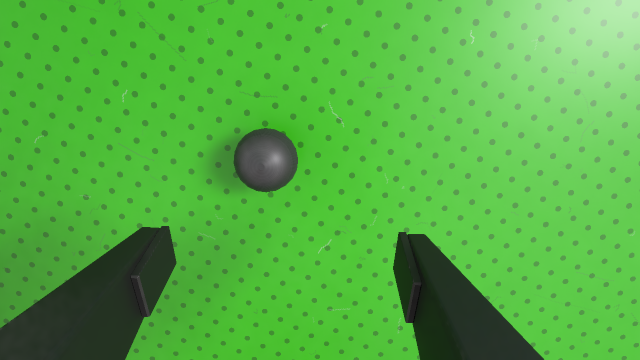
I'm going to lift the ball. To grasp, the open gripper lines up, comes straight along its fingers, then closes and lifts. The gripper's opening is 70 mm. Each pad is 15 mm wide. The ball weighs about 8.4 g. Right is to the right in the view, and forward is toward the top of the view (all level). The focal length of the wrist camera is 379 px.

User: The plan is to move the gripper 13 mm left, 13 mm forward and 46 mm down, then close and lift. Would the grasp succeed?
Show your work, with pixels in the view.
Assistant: Open fingertips: (179, 172) and (344, 176)
Their height above the table: 33 mm
Way in: clear.
Between the pads: nothing. They close 3 mm short of it.
Answer: No.

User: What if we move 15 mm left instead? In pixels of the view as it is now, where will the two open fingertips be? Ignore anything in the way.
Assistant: (126, 244) and (348, 250)

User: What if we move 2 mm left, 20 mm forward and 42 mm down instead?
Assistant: (202, 156) and (373, 160)

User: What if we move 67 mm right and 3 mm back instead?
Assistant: (386, 252) and (606, 258)

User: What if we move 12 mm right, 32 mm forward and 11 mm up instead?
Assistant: (191, 151) and (452, 158)

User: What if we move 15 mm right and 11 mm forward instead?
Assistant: (219, 211) and (446, 217)

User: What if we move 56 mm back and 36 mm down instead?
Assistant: (216, 328) and (373, 332)

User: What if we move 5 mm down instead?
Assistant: (178, 238) and (391, 244)
